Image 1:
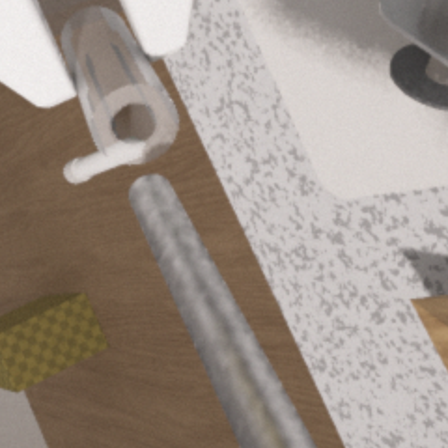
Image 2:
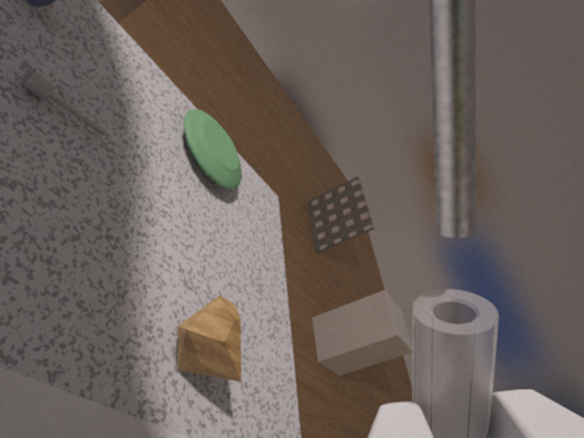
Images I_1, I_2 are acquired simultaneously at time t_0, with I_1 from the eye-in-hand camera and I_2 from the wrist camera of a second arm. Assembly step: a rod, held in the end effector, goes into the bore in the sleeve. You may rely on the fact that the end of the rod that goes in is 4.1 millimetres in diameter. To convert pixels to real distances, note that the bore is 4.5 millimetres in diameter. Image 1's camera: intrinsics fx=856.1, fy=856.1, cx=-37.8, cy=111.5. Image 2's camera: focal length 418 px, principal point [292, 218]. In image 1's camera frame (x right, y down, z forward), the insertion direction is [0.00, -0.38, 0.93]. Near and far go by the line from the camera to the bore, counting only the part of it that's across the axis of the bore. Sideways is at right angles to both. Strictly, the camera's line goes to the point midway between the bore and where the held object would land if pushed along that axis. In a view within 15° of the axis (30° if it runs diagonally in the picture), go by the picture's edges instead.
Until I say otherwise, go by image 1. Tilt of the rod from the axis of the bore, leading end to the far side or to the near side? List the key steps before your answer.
If it were straight, the rod would be seen about 30° from end-on
It's seen about 33° from end-on
Its tail end leans 33 - 30 = 3° to the far side, so its leading end points to the near side
Answer: near side
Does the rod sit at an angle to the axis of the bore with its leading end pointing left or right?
left
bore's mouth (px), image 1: [134, 125]
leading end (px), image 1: [150, 193]
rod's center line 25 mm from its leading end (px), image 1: [242, 377]
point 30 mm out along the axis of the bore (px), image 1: [216, 297]
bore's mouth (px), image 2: [453, 309]
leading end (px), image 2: [456, 230]
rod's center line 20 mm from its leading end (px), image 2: [452, 35]
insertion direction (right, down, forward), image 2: [0.10, 0.93, 0.35]
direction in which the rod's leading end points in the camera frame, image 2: [0.13, 0.94, 0.30]
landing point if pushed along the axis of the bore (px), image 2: [453, 292]
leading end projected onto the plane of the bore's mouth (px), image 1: [134, 157]
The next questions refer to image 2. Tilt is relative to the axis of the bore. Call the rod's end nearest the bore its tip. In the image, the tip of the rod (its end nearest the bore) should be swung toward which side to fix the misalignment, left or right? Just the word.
left
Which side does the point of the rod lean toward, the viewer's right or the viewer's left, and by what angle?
The viewer's right, 3°
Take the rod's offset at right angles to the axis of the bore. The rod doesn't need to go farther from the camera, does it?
No, it doesn't.
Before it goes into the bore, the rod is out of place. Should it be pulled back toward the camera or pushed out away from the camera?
Pulled back
